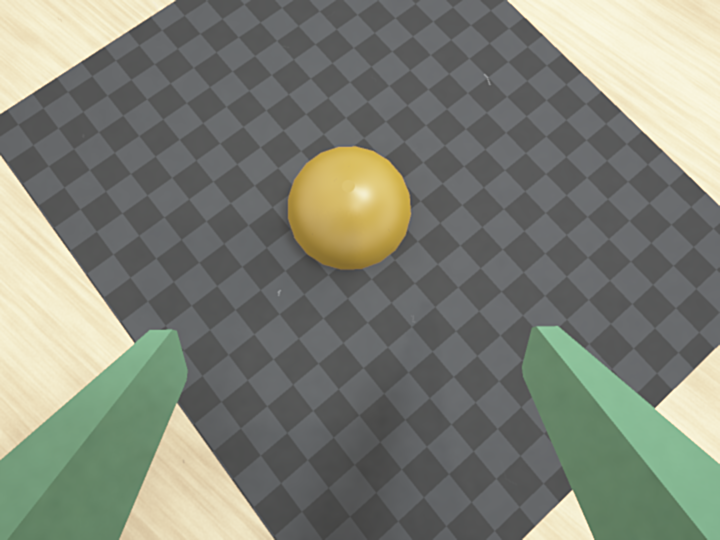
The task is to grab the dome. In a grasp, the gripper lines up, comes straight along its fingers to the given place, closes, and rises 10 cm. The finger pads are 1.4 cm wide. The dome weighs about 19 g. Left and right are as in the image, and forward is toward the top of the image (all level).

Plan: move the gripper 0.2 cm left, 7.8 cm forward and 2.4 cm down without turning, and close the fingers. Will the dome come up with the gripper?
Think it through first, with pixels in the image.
Open fingertips: [227, 103] and [471, 103]
Their height above the table: 3.9 cm
Way in: clear.
Between the pads: nothing. They close 1.5 cm to the side of it.
Answer: No.
